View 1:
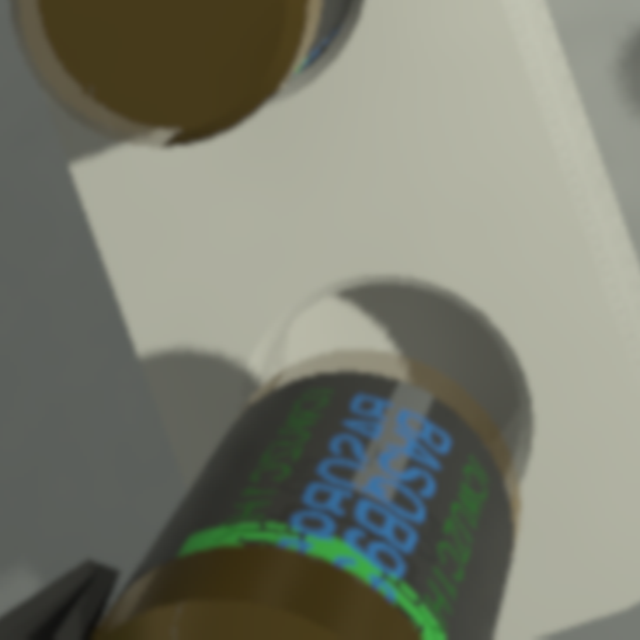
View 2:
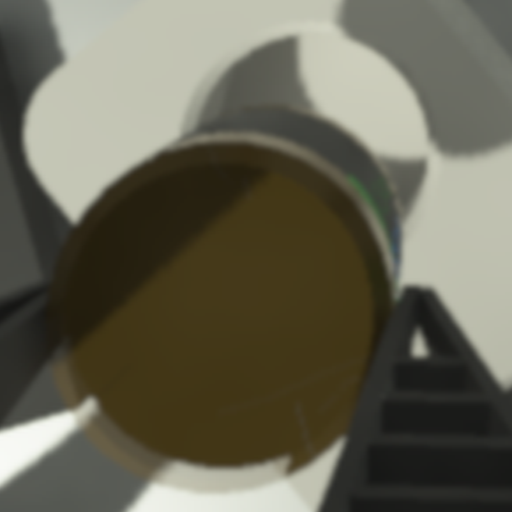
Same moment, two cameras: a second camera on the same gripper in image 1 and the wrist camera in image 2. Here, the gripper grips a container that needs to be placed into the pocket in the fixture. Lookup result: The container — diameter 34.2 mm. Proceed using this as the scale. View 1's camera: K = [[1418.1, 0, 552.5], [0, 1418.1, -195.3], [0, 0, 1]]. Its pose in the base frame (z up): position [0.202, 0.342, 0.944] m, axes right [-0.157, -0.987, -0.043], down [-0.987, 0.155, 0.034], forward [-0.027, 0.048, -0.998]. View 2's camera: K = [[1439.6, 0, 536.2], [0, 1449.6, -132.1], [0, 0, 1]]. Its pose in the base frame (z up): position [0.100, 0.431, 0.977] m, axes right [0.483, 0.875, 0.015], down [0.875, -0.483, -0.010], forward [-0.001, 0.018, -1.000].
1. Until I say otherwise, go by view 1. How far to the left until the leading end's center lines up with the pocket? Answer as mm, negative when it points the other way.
1.2

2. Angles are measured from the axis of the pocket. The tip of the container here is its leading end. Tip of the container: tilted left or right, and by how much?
Right by 3°

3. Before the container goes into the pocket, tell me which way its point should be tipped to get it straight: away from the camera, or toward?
Away

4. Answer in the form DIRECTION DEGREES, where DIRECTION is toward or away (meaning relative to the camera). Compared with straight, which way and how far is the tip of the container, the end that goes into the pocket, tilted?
toward 4

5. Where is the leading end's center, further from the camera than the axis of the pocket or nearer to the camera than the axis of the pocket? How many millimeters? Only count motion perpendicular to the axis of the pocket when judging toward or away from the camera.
Nearer, 5.7 mm

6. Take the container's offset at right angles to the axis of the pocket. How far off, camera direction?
5.7 mm too close to the camera.
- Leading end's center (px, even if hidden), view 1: [373, 487]
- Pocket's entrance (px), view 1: [385, 421]
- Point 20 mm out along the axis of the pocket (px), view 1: [357, 501]
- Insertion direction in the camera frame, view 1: [0.04, -0.03, 1.00]
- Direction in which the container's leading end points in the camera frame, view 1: [0.12, -0.08, 0.99]
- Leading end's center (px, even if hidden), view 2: [272, 236]
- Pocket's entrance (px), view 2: [309, 154]
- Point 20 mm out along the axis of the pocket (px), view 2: [288, 182]
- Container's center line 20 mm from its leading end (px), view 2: [253, 266]
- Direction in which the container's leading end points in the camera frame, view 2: [-0.07, 0.08, 0.99]
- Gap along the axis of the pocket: 26.4 mm
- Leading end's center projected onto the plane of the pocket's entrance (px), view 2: [302, 192]
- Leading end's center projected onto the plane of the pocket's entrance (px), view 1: [407, 383]

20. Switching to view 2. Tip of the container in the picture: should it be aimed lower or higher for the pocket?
higher

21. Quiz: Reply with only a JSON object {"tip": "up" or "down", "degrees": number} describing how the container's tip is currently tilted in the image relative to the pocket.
{"tip": "down", "degrees": 4}
